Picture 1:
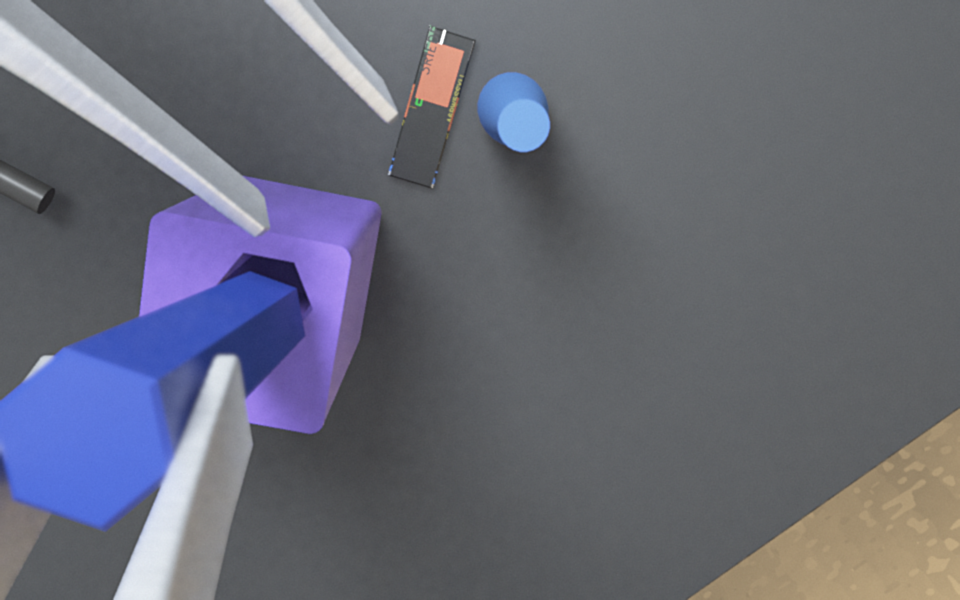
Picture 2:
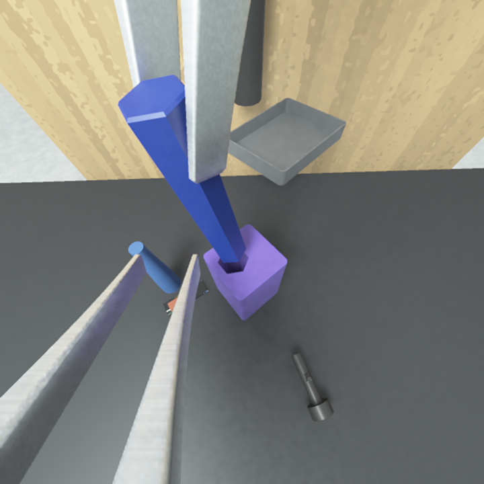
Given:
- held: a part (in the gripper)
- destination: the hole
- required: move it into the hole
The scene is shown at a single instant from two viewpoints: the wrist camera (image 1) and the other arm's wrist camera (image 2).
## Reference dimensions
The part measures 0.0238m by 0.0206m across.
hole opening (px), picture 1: (262, 299)
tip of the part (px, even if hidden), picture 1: (260, 318)
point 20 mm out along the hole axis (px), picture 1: (243, 320)
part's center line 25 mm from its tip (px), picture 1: (238, 333)
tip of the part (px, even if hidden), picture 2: (231, 250)
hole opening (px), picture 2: (233, 260)
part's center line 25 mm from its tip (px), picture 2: (223, 235)
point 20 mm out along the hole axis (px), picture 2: (231, 248)
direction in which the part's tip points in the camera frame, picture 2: [0.16, 0.44, 0.88]
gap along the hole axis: 12.1 mm
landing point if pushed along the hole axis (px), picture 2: (232, 257)
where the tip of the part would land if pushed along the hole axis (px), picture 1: (270, 306)
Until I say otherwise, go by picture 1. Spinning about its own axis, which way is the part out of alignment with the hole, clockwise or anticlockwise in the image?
It's out clockwise.
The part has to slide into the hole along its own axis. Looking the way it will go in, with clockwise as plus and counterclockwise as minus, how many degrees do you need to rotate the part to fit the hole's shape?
-9.4°
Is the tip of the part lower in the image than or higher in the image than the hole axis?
lower
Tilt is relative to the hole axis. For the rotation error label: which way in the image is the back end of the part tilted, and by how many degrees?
Right, 2.4°
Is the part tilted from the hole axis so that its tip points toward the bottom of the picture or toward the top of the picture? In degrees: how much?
7.8 degrees down
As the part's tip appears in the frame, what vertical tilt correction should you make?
Tip tilted up
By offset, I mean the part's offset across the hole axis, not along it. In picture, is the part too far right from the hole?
Yes
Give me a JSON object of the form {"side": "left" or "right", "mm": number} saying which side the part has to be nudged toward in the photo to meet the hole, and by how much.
{"side": "left", "mm": 2.0}
